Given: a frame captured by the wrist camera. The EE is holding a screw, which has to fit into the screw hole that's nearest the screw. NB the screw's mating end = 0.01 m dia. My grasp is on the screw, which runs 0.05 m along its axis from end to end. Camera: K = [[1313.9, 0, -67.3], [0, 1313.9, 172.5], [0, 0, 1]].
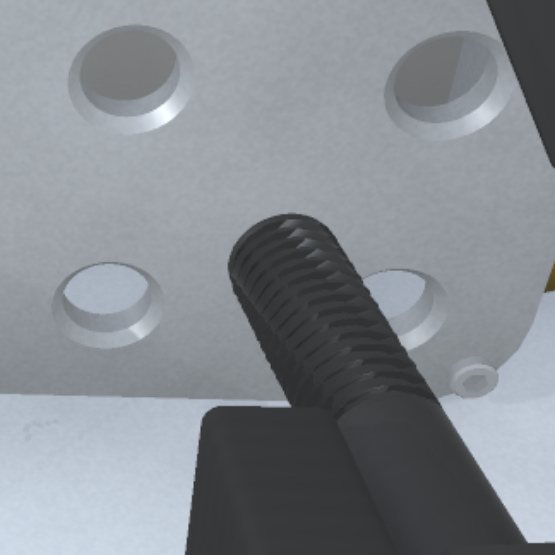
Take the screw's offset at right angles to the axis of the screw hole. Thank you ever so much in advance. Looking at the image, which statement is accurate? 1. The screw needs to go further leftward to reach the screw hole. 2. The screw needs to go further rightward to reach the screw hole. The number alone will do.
1
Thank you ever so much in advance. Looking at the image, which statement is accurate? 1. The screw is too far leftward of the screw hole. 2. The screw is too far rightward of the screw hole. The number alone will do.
2
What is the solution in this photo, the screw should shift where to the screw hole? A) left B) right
A
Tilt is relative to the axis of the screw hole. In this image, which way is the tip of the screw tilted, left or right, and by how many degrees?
Left, 7 degrees
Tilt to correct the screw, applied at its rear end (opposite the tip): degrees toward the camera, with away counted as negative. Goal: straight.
-2°
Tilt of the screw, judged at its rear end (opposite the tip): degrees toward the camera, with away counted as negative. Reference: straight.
2°
